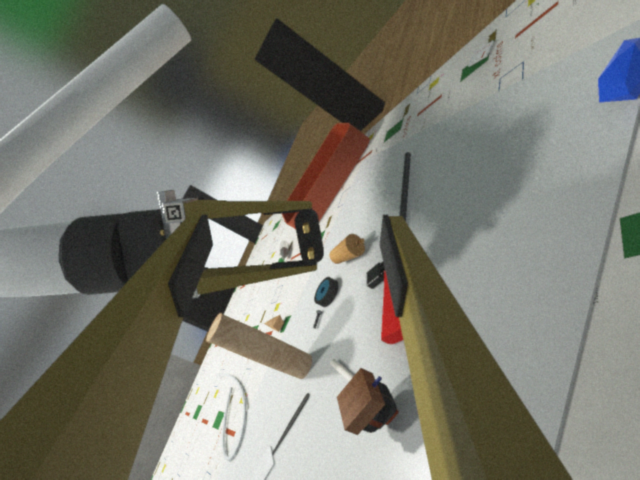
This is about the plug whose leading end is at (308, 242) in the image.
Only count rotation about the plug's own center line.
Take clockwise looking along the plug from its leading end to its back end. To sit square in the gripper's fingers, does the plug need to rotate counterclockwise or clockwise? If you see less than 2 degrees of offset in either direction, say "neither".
Clockwise
